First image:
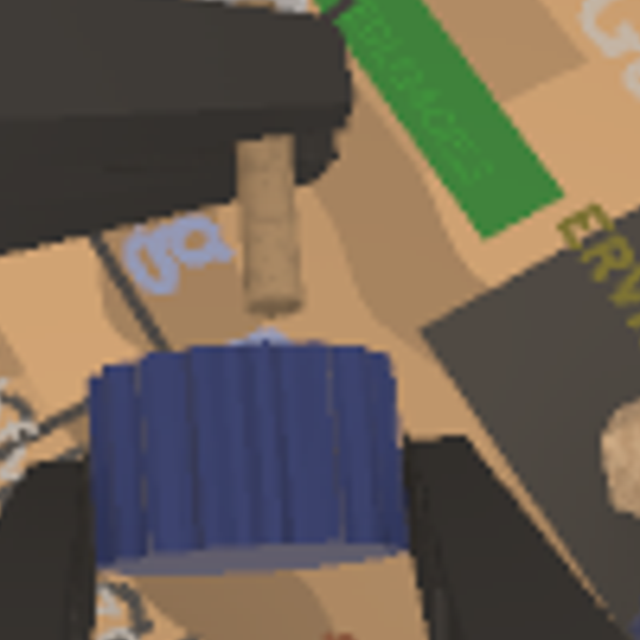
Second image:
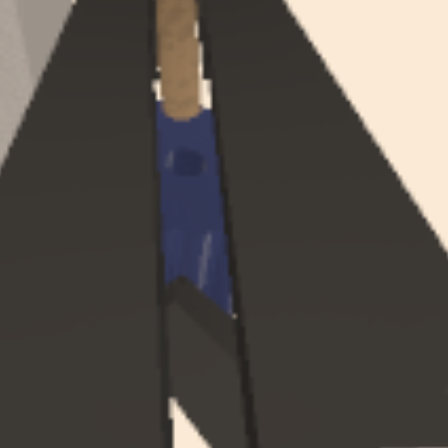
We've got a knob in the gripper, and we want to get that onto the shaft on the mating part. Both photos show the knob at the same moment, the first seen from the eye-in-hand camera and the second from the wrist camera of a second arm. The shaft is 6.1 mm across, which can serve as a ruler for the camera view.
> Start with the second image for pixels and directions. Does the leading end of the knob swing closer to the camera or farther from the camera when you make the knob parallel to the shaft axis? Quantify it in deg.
2° farther

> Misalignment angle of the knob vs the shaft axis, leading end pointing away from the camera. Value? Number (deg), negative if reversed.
-2

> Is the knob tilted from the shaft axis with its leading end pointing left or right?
Right

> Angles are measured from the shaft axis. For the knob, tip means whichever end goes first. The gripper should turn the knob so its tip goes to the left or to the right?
So the tip goes to the left.

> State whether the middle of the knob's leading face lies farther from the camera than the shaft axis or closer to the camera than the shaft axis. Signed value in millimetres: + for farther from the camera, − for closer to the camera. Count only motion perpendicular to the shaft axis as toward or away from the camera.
-4.3

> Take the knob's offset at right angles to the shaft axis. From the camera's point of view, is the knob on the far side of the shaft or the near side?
The near side
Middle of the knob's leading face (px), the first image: [239, 373]
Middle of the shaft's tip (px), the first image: [275, 307]
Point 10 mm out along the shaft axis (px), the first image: [281, 396]
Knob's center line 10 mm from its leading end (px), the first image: [246, 469]
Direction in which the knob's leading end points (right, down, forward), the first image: [-0.06, -0.97, 0.24]
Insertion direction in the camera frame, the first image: [-0.05, -0.92, 0.39]
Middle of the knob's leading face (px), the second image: [186, 162]
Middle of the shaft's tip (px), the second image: [182, 107]
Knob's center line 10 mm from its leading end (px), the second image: [179, 211]
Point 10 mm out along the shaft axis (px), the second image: [185, 158]
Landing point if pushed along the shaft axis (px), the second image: [183, 124]
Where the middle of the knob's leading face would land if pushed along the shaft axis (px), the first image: [235, 307]
